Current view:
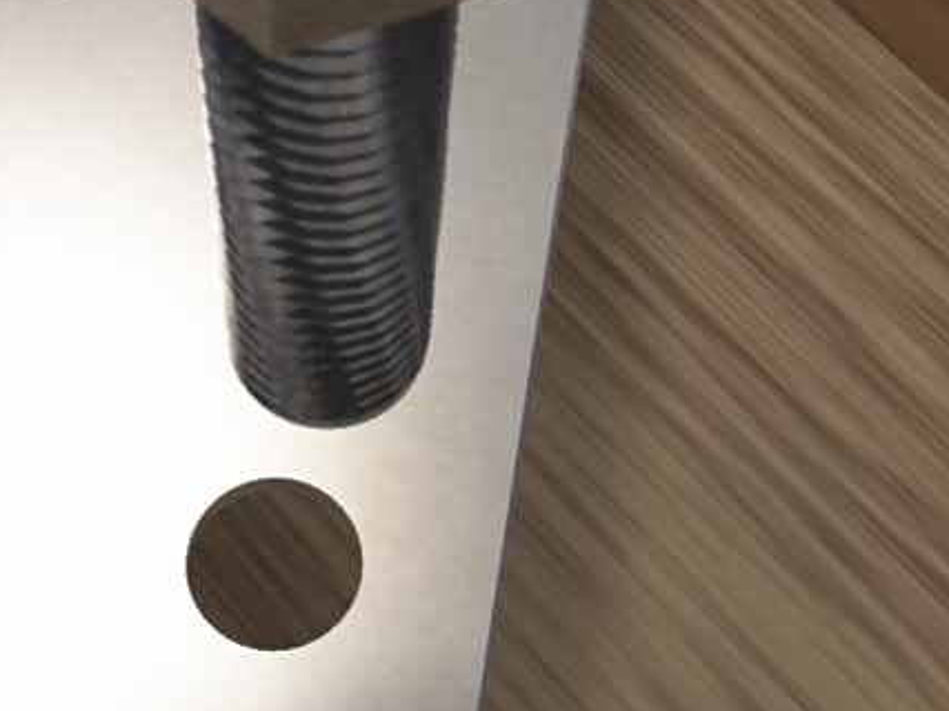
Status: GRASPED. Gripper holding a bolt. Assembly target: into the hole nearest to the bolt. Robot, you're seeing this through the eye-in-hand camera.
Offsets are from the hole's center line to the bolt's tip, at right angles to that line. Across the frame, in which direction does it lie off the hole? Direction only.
right
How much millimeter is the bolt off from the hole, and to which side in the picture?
3.9 mm to the right
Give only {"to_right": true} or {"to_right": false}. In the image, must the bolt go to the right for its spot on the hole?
{"to_right": false}
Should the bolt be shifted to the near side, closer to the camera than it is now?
No
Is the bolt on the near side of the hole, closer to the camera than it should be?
Yes
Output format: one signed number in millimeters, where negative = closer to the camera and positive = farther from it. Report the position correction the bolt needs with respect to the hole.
0.7
